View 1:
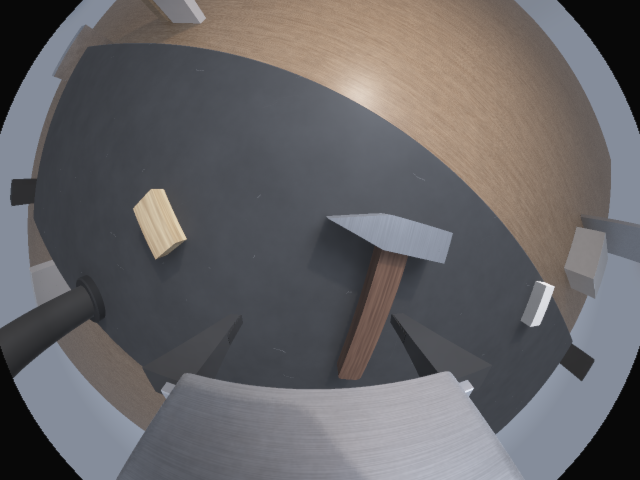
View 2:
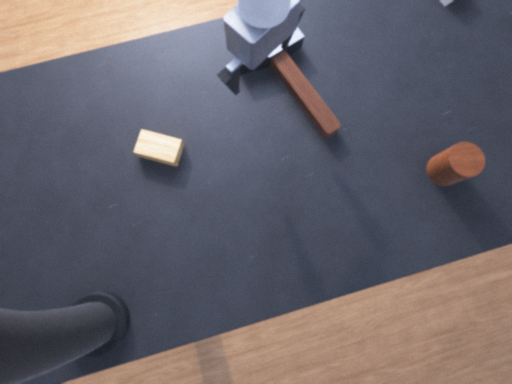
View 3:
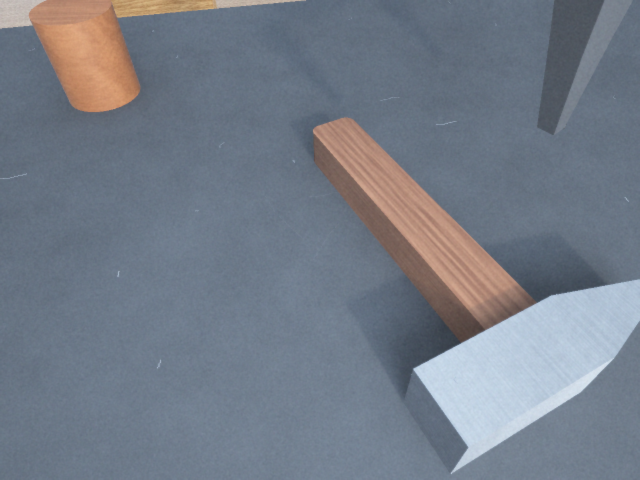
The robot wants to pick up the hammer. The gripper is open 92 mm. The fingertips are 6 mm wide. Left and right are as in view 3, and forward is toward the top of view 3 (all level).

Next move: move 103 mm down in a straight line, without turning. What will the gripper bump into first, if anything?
The hammer
